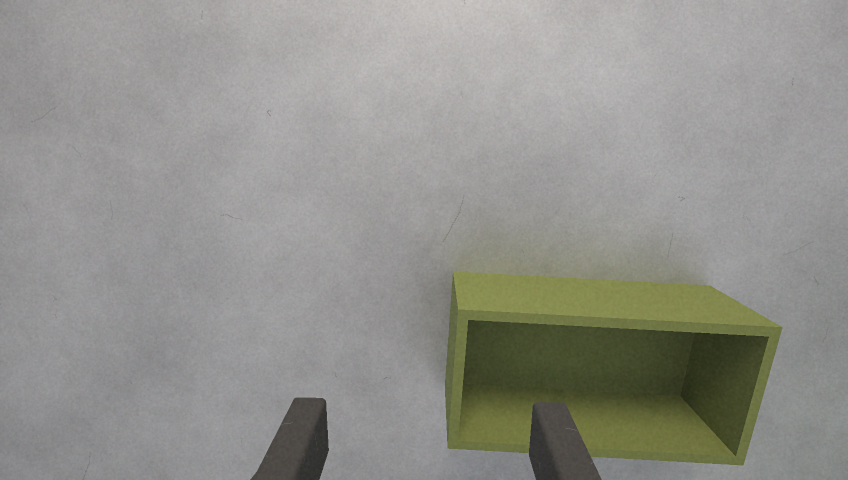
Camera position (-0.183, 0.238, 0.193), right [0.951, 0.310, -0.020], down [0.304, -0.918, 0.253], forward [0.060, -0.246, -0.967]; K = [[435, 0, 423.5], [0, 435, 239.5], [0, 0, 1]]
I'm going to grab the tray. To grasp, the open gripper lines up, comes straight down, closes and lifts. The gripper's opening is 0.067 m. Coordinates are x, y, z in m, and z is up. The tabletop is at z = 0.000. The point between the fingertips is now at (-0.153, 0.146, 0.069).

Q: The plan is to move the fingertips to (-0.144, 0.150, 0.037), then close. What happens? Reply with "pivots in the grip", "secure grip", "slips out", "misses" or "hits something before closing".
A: secure grip

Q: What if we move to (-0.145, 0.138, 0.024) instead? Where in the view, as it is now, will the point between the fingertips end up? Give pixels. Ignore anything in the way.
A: (442, 377)

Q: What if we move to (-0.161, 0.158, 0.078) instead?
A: (417, 406)
